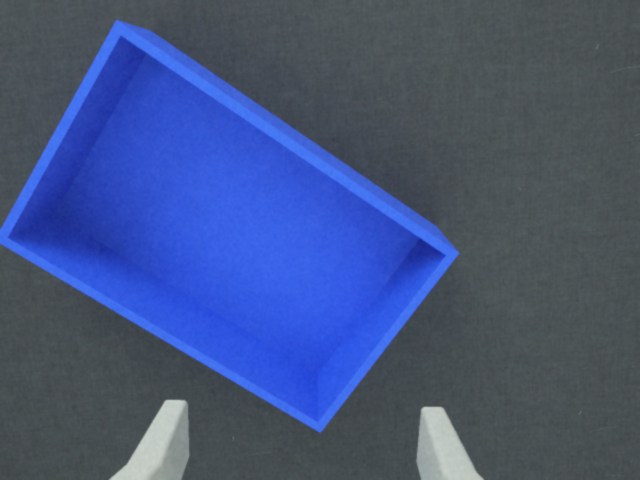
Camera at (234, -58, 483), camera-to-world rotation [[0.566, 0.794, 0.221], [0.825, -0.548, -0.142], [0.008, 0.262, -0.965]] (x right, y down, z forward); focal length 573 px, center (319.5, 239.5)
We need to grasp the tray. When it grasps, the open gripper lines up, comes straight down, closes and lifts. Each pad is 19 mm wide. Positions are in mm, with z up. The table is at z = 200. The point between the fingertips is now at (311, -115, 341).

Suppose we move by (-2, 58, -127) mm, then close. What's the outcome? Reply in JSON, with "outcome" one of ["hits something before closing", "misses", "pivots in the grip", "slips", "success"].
{"outcome": "success"}
